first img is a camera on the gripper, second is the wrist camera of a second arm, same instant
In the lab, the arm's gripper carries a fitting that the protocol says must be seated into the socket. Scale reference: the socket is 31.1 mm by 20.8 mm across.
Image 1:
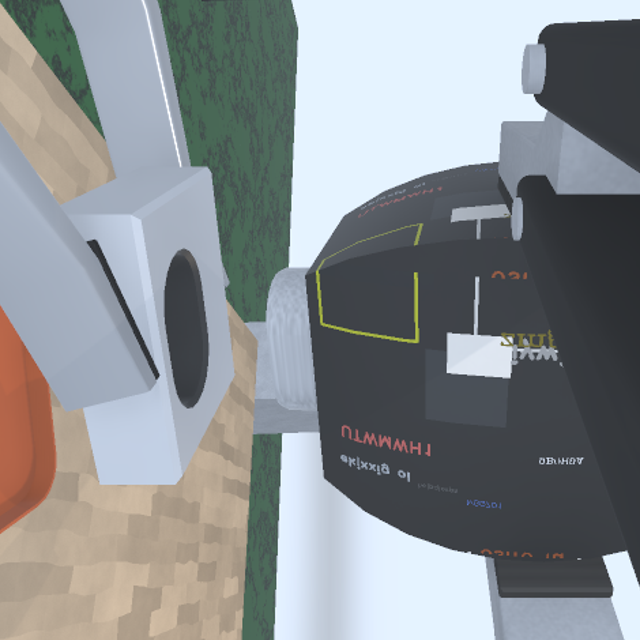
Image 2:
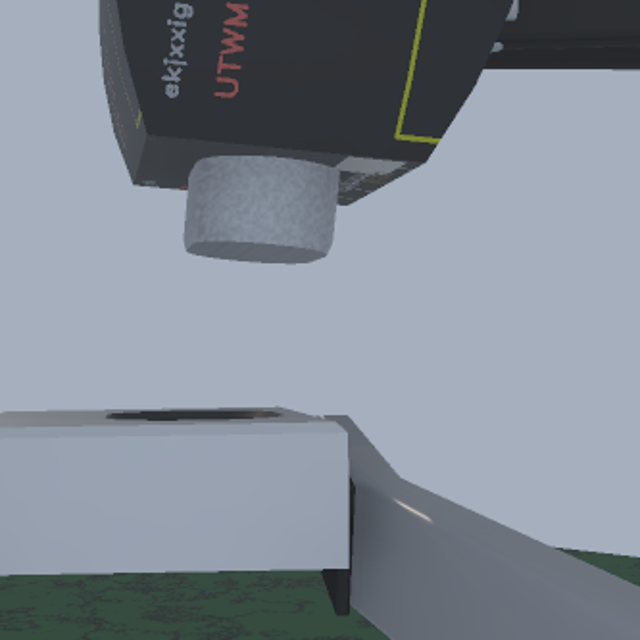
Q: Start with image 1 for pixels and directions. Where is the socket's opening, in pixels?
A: [188, 329]
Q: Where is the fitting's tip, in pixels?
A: [283, 339]
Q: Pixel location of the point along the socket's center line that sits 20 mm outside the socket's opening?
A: [287, 329]
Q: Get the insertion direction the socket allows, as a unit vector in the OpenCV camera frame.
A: [-1.00, 0.00, 0.00]
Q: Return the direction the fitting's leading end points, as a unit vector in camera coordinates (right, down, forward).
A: [-0.99, -0.03, 0.10]
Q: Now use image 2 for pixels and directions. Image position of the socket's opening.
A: [192, 414]
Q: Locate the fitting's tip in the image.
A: [254, 253]
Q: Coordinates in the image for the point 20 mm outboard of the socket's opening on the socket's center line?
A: [190, 261]
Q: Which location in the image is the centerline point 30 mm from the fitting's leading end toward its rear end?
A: [276, 14]
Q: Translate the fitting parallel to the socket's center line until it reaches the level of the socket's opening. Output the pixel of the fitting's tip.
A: [255, 414]
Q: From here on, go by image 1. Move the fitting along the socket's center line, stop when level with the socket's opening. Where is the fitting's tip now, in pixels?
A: [174, 339]
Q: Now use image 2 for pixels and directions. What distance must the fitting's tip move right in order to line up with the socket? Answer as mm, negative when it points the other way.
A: -8.2
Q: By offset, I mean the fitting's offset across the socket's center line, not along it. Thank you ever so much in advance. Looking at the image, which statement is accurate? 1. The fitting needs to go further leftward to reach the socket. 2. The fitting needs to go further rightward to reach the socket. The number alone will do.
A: 1
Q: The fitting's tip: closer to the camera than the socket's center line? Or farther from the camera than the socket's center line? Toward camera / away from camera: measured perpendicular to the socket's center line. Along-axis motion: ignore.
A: closer
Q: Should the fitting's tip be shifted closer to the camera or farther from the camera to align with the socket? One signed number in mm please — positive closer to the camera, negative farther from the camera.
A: -1.1
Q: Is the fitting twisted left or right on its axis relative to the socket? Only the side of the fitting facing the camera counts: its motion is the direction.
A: right
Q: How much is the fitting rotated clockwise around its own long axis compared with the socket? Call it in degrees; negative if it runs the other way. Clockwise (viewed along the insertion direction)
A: -3
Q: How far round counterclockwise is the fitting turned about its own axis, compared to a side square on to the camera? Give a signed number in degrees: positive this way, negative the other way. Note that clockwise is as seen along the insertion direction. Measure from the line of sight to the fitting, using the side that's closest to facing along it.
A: 8
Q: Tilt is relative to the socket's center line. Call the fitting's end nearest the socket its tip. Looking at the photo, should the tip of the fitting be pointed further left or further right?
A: It should be pointed further right.
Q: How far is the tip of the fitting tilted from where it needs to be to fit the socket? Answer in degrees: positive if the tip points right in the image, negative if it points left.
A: -6°
